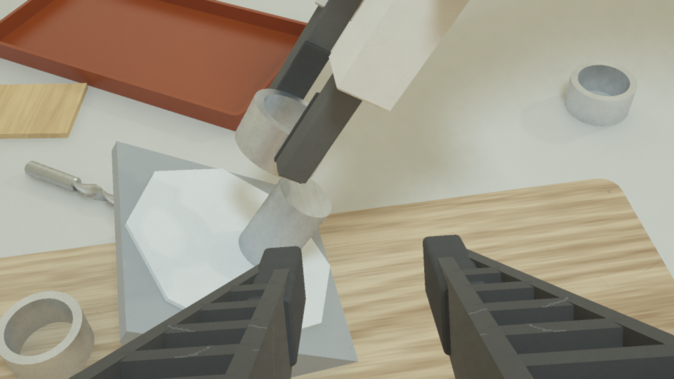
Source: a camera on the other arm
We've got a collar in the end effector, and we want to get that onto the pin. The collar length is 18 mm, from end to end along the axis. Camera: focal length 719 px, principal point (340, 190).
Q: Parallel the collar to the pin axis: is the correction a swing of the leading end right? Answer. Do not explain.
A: No
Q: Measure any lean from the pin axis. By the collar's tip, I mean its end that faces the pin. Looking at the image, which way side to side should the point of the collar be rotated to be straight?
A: Left
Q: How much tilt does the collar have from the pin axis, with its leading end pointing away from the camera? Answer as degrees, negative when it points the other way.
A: -4
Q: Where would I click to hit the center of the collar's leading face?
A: (275, 152)
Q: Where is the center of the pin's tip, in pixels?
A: (306, 194)
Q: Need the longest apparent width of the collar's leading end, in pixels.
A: 89
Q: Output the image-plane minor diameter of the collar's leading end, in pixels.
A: 41
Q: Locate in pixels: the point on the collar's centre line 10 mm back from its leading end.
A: (286, 132)
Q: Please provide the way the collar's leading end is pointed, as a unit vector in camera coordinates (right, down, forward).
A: [-0.48, 0.75, 0.46]
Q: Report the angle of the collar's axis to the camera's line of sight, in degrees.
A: 63
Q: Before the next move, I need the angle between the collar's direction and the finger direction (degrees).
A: 4
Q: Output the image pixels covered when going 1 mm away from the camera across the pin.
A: 1.4
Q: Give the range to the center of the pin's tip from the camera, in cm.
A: 29.0 cm
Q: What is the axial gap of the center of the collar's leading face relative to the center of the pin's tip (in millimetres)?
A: 10
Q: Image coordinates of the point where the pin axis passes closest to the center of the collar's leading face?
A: (318, 178)
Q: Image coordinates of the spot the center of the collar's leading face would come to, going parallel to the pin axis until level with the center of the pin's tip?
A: (263, 169)
